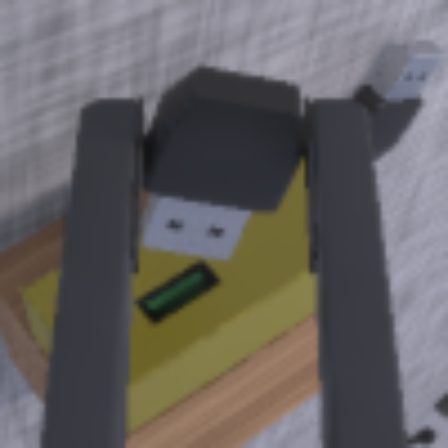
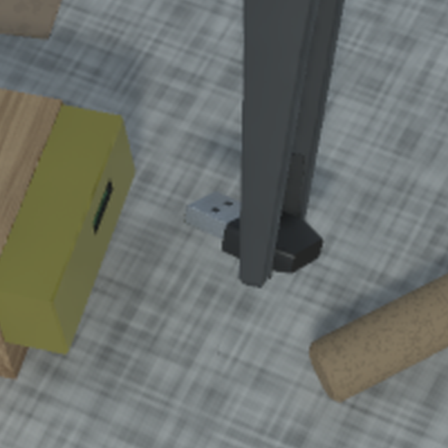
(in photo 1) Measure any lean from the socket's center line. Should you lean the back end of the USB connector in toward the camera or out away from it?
toward
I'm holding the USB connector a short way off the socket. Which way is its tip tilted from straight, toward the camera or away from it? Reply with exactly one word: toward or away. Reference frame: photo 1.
toward
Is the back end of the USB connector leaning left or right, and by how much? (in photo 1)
Right, 16.2°
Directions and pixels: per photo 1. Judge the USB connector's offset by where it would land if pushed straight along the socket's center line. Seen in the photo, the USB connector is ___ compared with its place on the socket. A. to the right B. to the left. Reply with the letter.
A
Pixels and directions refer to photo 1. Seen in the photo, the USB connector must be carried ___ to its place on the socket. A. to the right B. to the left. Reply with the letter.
B
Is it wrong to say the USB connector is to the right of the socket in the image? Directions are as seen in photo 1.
No
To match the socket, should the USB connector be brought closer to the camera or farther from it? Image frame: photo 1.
Farther
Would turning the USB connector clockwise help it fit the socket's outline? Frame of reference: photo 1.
No.
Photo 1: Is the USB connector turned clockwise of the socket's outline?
Yes.
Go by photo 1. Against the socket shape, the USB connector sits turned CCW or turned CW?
CW
